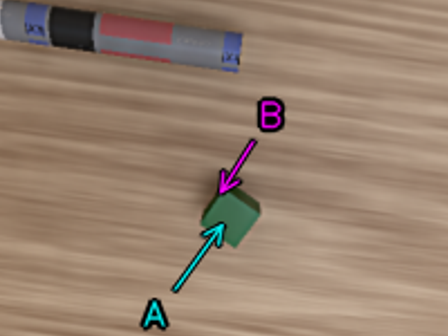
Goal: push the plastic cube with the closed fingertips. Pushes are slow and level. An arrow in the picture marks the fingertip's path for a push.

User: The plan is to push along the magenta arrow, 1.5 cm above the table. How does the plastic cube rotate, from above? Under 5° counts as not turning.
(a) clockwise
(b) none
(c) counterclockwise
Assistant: c
